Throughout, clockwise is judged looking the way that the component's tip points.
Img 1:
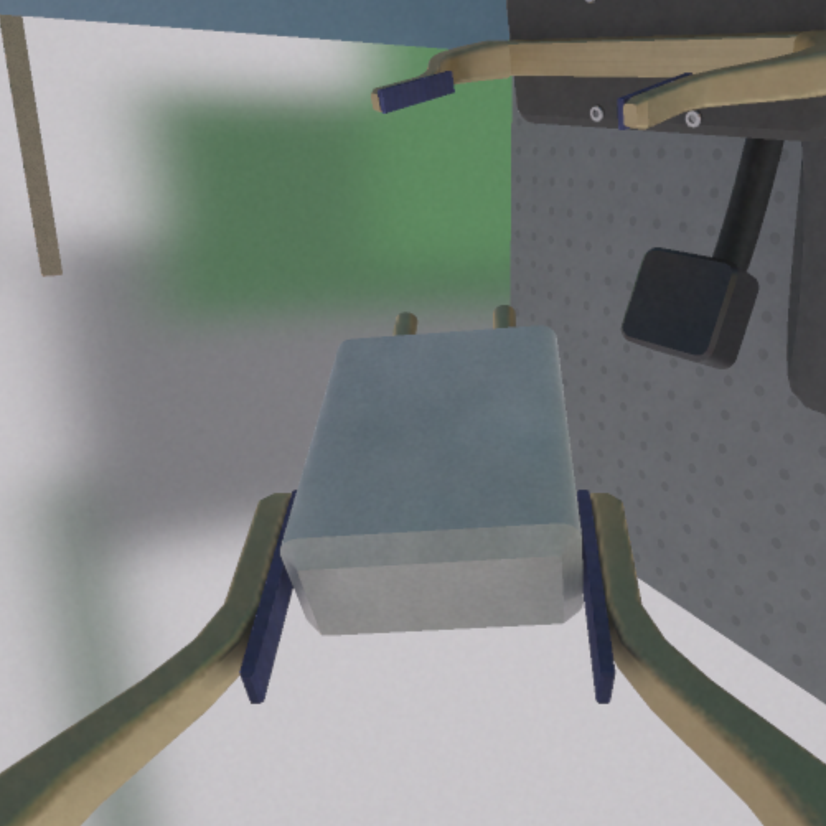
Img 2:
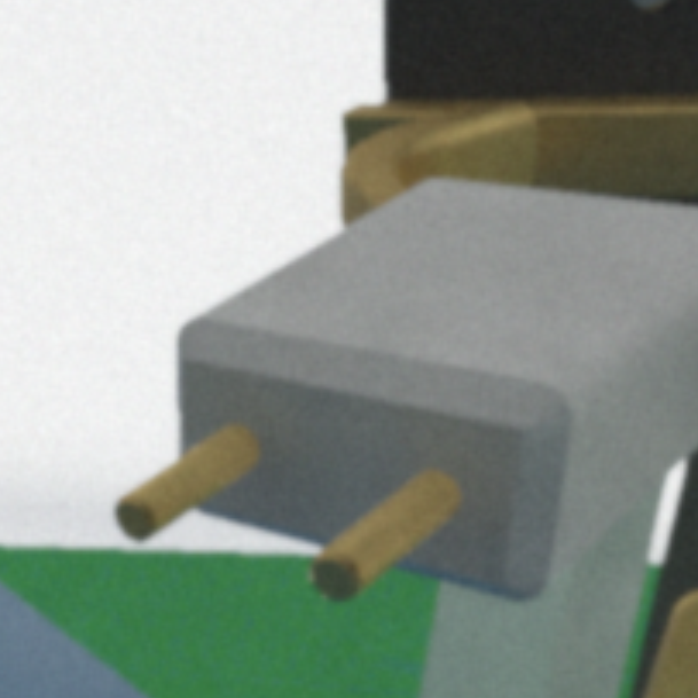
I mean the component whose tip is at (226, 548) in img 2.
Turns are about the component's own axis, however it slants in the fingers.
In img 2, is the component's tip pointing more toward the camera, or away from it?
Toward

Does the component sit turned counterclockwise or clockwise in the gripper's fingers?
Counterclockwise
